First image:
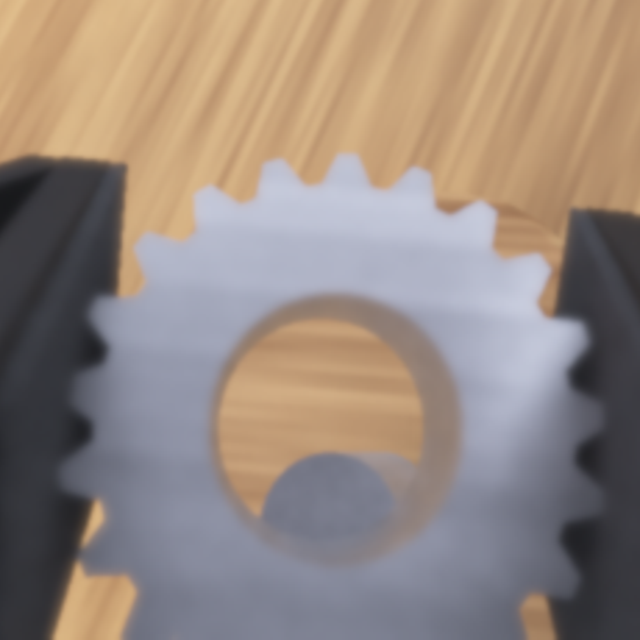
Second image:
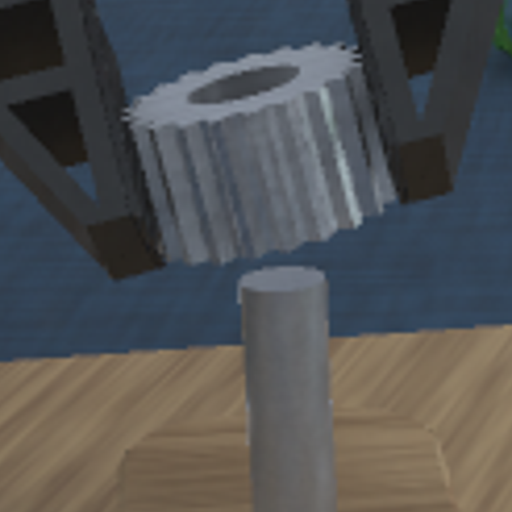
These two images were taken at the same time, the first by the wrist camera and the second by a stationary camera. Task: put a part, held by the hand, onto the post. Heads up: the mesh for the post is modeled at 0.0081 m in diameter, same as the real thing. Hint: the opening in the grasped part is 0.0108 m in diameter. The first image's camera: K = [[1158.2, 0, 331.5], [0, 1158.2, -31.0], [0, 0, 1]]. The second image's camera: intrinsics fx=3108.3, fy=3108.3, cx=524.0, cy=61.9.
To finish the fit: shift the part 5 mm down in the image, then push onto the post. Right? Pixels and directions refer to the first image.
No. Tilt the part's back end 11 degrees left, pivoting on its leading end. Then make that move, and push it straight on.

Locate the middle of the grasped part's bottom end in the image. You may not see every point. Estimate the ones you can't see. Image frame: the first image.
(321, 425)

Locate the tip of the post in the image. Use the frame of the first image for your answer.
(329, 529)

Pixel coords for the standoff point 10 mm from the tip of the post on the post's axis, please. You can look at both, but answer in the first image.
(300, 542)

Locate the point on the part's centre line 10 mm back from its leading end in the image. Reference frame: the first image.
(332, 424)

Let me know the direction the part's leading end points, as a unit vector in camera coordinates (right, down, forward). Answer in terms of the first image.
[-0.06, 0.37, 0.93]

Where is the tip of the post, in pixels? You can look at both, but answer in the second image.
(282, 279)

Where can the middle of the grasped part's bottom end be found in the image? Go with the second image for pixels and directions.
(278, 218)

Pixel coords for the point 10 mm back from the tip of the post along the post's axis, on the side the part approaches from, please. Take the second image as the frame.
(276, 176)

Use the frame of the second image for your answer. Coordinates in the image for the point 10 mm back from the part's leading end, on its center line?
(251, 115)

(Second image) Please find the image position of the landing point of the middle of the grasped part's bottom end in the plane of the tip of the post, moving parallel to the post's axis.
(283, 295)

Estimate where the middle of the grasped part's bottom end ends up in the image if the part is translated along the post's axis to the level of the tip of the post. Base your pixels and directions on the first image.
(340, 428)
